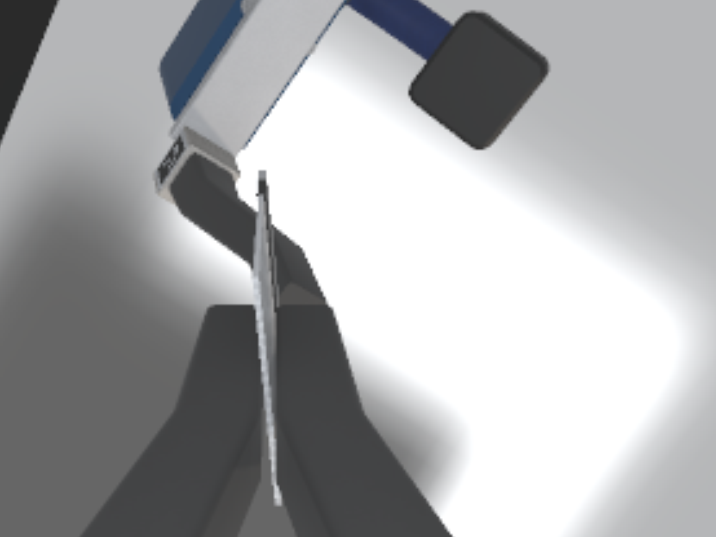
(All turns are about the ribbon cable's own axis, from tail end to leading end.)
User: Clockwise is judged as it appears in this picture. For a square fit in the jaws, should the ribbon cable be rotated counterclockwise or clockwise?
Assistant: clockwise
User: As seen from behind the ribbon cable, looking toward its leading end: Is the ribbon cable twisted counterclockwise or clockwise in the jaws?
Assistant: counterclockwise
